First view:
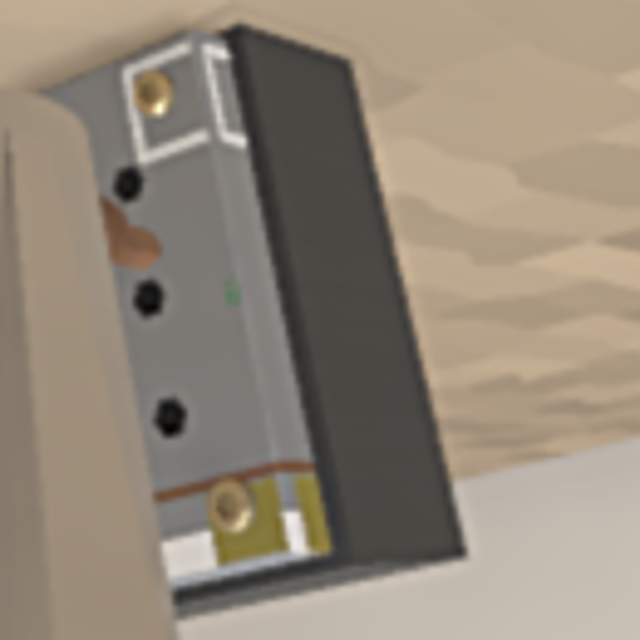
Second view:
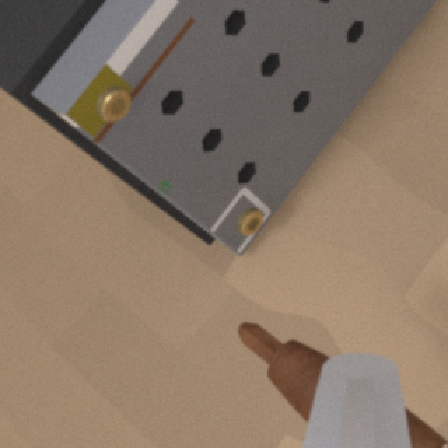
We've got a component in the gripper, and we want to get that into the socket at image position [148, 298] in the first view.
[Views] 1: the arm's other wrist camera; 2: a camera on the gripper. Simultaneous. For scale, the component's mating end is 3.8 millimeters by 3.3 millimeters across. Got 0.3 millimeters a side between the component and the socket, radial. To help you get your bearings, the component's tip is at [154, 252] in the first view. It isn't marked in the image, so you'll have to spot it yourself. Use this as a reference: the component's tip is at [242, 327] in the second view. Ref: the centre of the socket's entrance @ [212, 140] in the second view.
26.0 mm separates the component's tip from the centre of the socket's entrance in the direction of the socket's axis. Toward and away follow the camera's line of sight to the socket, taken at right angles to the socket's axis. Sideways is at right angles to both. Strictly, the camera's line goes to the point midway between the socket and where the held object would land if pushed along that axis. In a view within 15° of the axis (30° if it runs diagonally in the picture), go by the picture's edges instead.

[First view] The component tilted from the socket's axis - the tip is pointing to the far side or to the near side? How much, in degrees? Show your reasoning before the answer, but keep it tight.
Tip at [154, 252]
10 mm back along its center line: [83, 234]
If it were straight, that would be at [82, 240]
The difference has a component of 0.3 px to the far side
At about 9.68 px/mm, that's 0.3 / 9.68 = 0.0 mm
Its rear end leans asin(0.0 / 10) = 0° that way
Final answer: 0°

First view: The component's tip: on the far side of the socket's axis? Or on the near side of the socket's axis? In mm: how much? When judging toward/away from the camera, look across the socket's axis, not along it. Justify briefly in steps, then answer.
The first view: tip at [154, 252], socket at [148, 298]
The second view: tip at [242, 327], socket at [212, 140]
Let g be the gap along the axis, d the offset away from the first view's camera, and s the offset downward in the first view
s ≈ -4.2 mm
In the first view it looks 0.0 mm out along the axis: 0.59 g + 0.81 d + 0.01 s = 0.0
In the second view it looks 18.7 mm across the axis (down is positive): -0.88 d - 0.47 s = 18.7
Solving: g = 26.2 mm, d = -19.0 mm
Final answer: Near side, 19.0 mm

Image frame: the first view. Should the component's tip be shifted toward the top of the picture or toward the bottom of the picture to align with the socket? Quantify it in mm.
Down, 4.2 mm
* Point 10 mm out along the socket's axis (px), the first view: [88, 290]
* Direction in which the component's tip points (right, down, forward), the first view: [0.62, 0.27, 0.73]
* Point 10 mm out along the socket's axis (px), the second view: [257, 170]
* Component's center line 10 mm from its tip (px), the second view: [294, 368]
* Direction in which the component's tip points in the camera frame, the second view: [-0.74, -0.52, 0.42]
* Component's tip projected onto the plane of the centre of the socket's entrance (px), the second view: [122, 234]
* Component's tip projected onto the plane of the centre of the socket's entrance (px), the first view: [313, 277]
